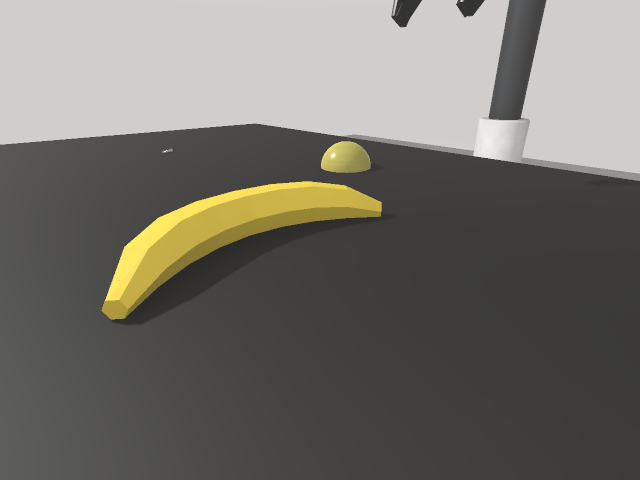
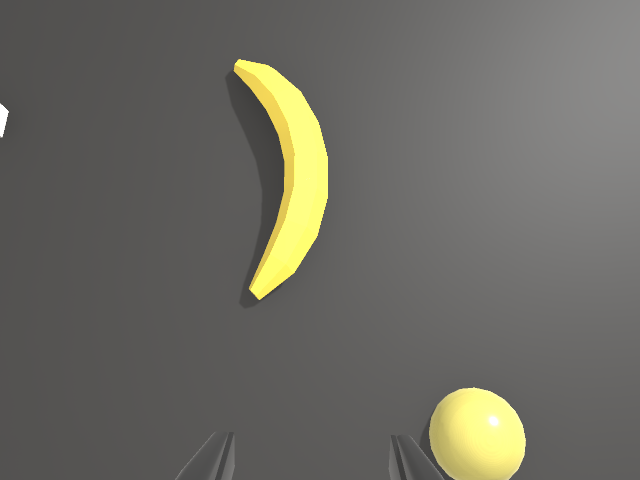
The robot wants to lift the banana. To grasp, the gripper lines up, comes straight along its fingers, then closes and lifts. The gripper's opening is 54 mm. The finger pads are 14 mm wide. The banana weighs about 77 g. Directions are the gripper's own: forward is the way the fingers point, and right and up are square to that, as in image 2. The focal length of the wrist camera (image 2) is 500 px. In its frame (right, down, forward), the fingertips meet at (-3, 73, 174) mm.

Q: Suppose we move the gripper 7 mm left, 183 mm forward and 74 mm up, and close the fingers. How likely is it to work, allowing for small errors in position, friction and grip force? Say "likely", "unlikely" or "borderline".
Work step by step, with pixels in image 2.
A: Open fingertips: (266, 181) and (347, 183)
Their height above the table: 10 mm
Way in: clear.
The fingers overlap it by 21 mm from their tips.
Width at the pads: 28 mm
Once gripped, the pads press on it head-on.
Weight: about 77 g
Center of mass: (291, 162)
The pads can hold that.
Answer: likely
